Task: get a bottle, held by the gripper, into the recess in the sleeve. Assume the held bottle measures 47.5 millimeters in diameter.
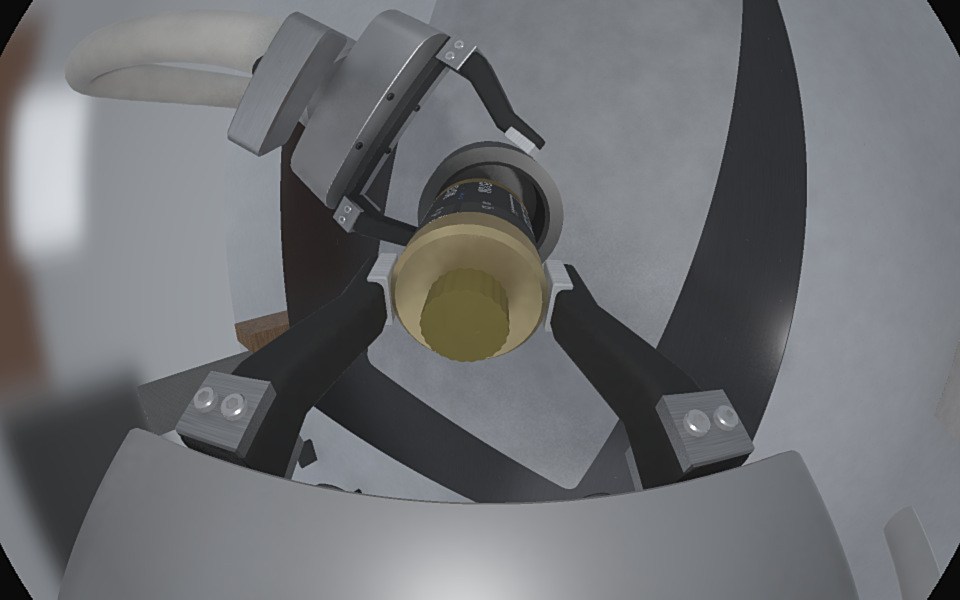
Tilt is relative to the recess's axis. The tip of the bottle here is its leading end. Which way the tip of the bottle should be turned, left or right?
It should be turned to the left.

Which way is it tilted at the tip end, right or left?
right

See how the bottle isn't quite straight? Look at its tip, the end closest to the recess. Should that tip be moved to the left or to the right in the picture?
Left

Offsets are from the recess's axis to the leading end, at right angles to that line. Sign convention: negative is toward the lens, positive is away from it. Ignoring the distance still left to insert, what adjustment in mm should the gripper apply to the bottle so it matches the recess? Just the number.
-1.7

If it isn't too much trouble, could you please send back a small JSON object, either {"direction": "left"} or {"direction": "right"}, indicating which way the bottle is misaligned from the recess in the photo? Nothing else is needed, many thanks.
{"direction": "left"}

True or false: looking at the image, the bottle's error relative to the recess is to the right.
False

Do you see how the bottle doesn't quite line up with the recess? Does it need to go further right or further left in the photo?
It needs to go further right.
